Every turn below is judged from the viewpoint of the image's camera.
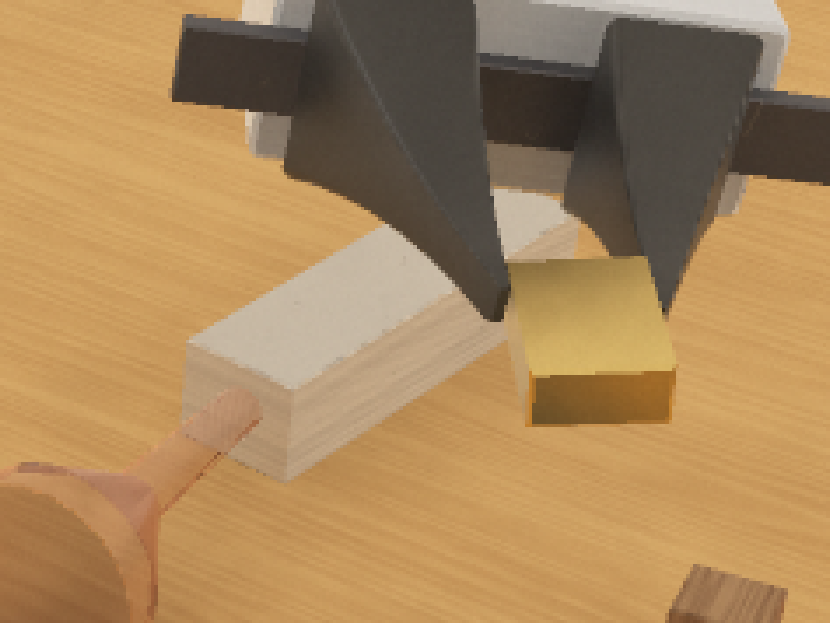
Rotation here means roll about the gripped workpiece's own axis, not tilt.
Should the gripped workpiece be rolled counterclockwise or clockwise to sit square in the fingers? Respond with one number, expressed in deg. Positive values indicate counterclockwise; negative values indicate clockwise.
-10.7
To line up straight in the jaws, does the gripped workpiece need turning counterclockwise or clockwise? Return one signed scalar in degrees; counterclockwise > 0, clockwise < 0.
-10.7
